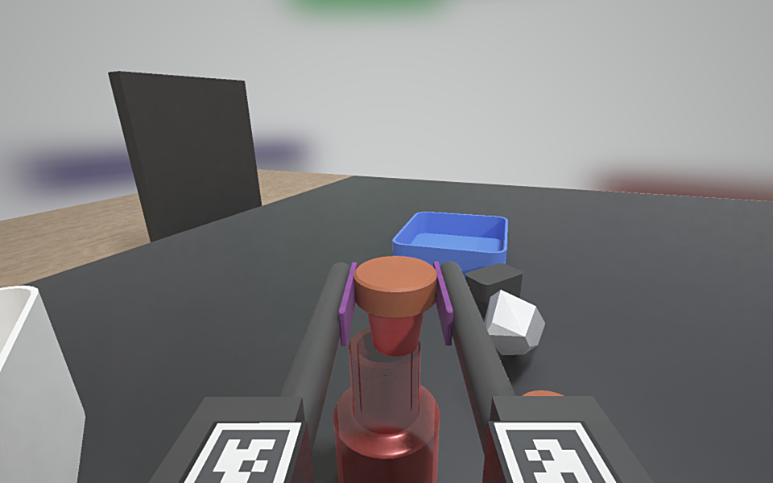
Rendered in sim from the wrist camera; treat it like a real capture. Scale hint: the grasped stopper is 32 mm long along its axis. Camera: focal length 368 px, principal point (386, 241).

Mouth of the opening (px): (384, 344)
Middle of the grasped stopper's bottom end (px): (395, 342)
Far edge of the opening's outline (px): (384, 329)
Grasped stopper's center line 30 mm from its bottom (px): (395, 275)
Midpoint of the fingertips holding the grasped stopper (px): (395, 275)
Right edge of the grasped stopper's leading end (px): (418, 342)
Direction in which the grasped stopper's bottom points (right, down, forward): [0.01, 0.94, 0.33]
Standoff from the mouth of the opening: 1.3 mm
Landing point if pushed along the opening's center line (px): (395, 345)

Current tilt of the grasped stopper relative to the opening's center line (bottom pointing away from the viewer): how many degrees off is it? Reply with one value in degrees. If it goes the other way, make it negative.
0

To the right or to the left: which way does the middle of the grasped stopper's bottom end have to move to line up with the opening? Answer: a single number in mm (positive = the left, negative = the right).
4.5
